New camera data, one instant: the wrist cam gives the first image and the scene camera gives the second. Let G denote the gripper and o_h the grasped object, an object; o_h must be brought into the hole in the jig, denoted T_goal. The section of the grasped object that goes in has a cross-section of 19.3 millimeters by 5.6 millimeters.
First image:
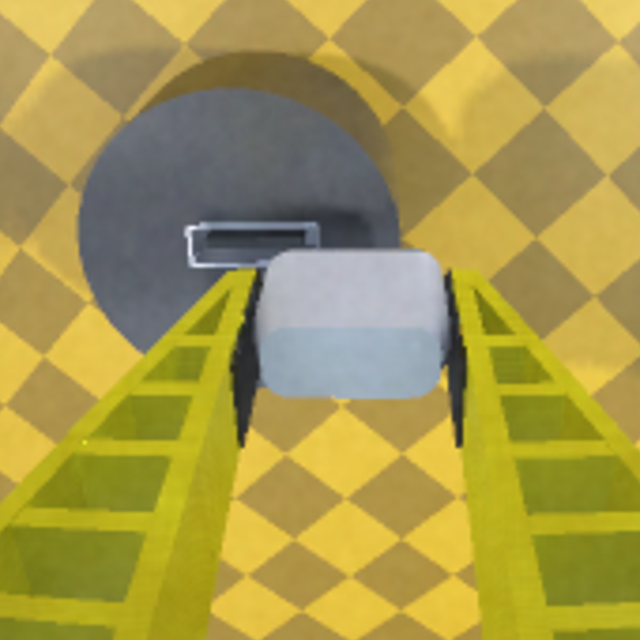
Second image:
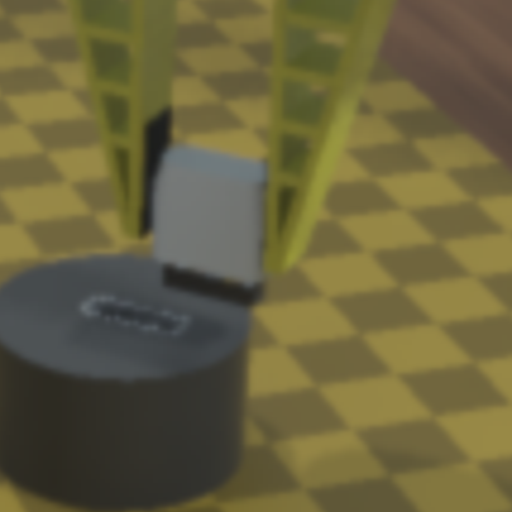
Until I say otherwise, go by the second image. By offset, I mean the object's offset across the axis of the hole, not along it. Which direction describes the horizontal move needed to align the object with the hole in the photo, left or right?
Left
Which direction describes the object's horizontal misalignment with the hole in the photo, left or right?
Right
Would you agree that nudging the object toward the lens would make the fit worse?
Yes
